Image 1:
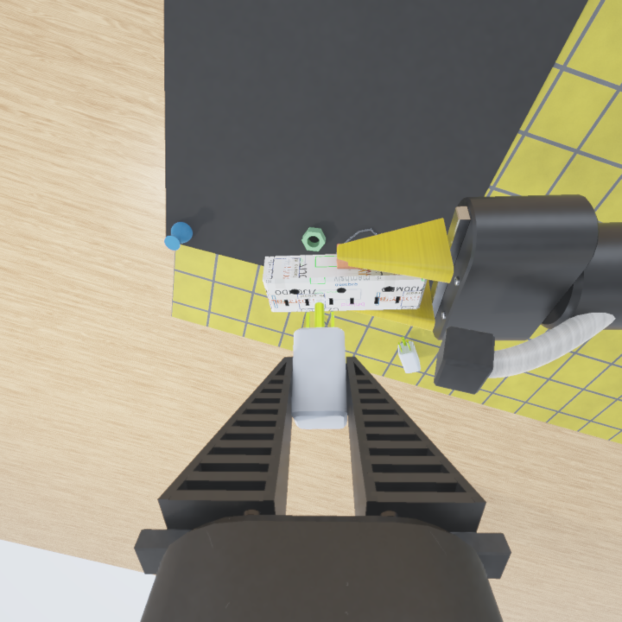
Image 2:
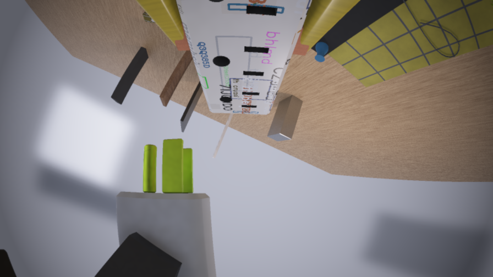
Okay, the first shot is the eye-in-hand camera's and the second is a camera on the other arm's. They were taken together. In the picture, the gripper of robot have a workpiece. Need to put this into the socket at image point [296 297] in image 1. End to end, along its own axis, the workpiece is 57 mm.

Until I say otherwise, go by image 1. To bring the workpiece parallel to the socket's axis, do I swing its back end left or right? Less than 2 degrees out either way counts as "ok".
ok
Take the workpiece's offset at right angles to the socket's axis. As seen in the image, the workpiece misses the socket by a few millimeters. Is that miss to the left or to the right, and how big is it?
To the right, 13.5 mm
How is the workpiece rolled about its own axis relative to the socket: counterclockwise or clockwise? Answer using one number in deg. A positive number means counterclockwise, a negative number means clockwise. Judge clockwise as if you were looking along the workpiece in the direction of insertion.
0
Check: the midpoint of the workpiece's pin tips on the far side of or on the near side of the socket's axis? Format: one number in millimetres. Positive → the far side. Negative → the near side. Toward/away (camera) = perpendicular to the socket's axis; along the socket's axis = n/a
-26.1
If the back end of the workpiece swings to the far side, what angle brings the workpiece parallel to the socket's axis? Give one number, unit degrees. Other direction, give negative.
-5
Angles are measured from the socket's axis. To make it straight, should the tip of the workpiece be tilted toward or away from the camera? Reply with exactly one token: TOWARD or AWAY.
AWAY
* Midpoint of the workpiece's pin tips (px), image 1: (319, 309)
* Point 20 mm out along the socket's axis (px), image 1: (294, 325)
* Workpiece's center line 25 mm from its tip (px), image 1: (320, 355)
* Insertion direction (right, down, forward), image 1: [0.02, -0.83, 0.56]
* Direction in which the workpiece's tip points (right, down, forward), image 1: [0.01, -0.87, 0.49]
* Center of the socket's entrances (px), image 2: (238, 99)
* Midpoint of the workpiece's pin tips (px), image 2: (165, 144)
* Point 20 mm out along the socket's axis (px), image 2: (236, 142)
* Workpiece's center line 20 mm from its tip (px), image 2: (165, 203)
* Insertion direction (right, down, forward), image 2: [0.03, -0.96, 0.27]
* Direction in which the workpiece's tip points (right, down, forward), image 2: [-0.07, -0.96, 0.28]
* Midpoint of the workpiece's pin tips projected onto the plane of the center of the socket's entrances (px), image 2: (176, 80)
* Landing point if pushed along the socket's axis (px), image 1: (320, 270)
